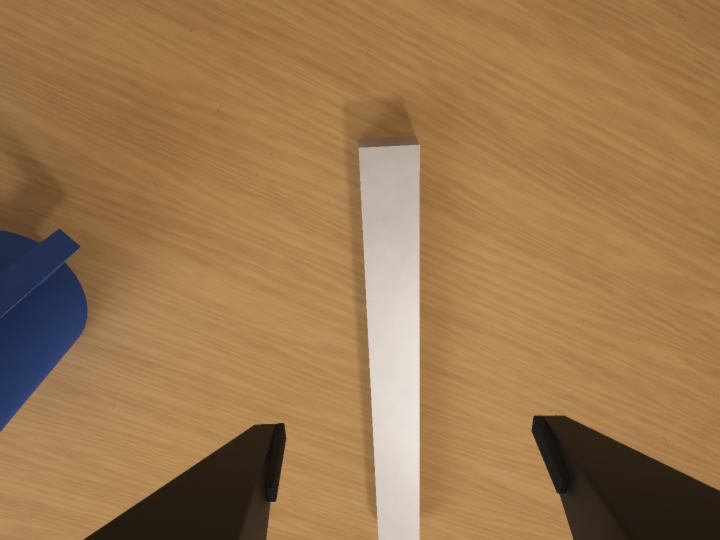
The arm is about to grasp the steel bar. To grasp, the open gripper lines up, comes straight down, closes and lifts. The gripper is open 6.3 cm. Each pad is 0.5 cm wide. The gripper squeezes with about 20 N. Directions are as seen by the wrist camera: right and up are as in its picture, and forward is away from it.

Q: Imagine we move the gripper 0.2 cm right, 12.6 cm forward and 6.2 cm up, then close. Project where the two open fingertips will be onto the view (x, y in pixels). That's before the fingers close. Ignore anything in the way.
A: (325, 228) and (453, 223)

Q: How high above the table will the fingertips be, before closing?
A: 0.5 cm

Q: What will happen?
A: It swings in the fingers, since they grip too far from its center of mass.
